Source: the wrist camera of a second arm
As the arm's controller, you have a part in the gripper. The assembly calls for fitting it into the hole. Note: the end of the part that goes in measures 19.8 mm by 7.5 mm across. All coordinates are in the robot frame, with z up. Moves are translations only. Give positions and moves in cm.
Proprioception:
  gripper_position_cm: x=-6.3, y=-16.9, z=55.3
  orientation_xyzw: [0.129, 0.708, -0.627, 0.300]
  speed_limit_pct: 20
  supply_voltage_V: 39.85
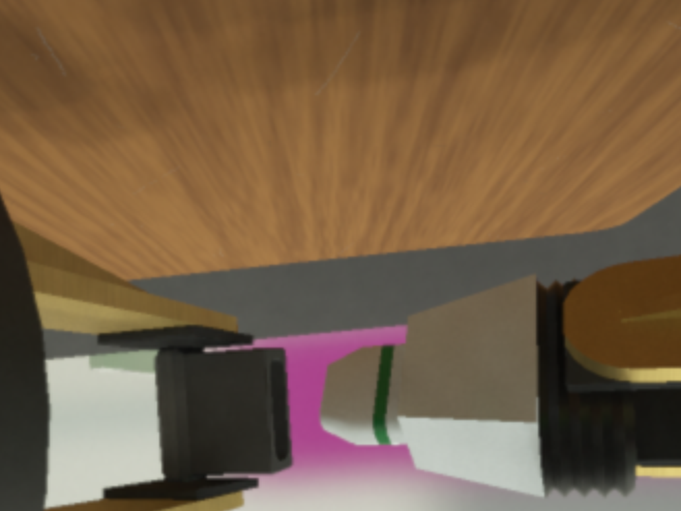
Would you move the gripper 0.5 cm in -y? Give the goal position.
x=-6.3, y=-17.4, z=55.3
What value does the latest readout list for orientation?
[0.129, 0.708, -0.627, 0.300]
